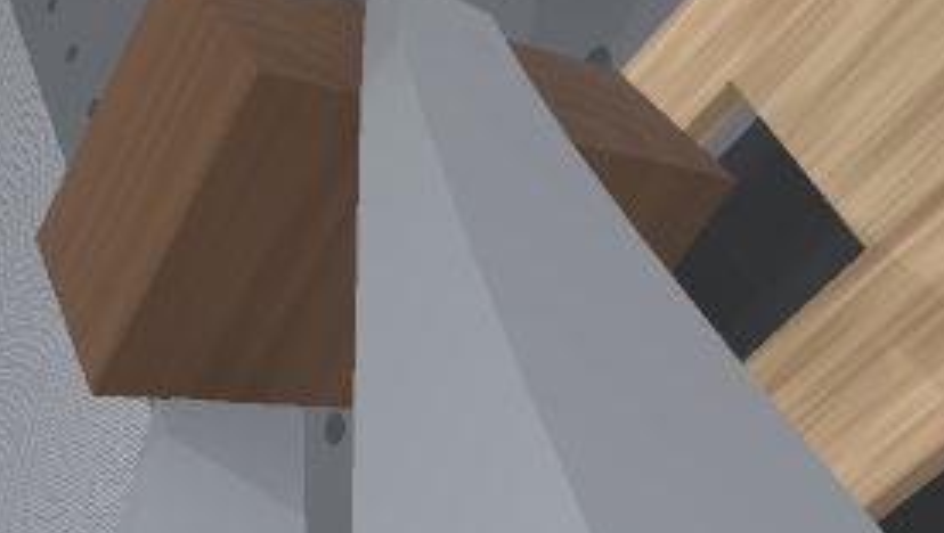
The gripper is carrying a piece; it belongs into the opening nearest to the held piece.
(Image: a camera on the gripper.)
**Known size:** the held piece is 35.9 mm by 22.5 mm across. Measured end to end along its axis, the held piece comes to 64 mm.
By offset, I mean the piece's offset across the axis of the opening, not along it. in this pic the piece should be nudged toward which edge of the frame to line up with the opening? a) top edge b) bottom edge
b
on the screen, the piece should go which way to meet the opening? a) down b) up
a
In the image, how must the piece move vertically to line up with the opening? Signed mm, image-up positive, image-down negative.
-1.1 mm
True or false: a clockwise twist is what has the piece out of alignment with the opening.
False
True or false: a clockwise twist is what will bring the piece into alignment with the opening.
True
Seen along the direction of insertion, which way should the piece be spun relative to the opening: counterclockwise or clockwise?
It should be spun clockwise.
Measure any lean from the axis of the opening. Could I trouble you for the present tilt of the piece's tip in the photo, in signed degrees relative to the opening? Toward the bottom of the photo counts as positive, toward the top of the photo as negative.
-4°
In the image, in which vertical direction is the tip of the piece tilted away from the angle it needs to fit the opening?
Up
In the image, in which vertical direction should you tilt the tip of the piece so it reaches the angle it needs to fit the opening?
Down
